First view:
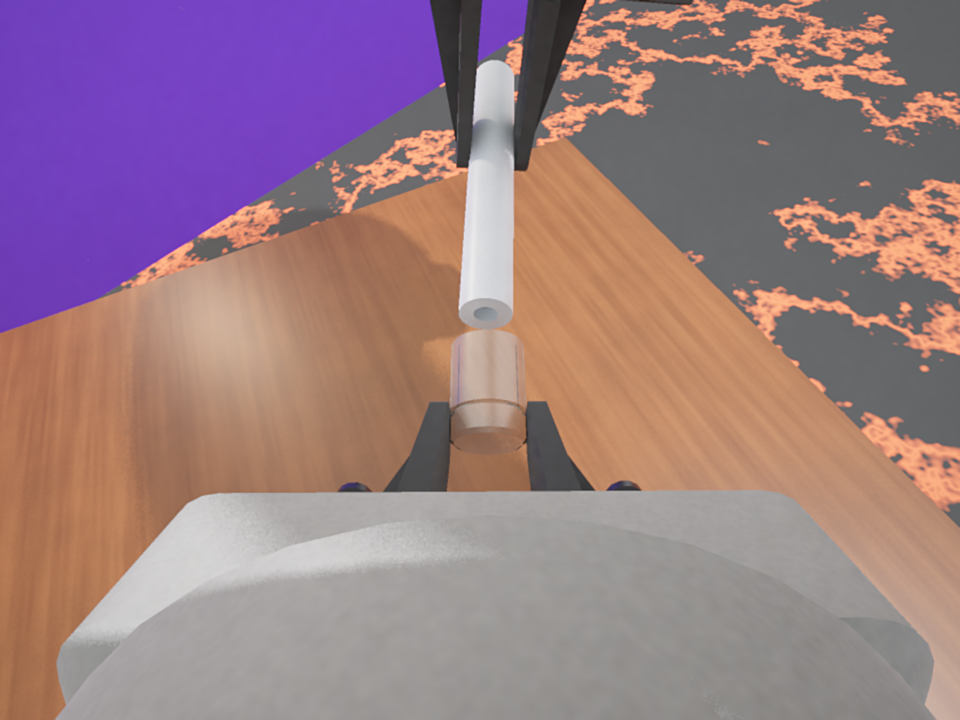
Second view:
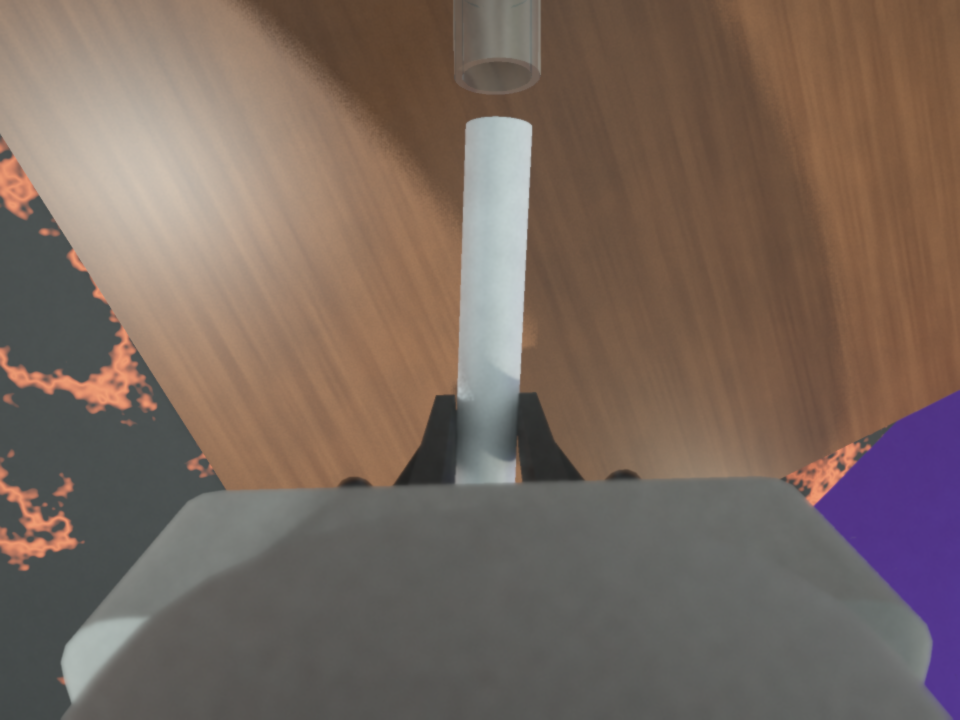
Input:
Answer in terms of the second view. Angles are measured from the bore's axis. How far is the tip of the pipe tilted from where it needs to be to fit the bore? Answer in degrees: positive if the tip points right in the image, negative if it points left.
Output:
+3°
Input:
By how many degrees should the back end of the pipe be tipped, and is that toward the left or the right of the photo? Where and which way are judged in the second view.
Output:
3°, toward the right.
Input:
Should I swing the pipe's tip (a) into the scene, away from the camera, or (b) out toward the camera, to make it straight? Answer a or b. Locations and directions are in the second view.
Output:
a
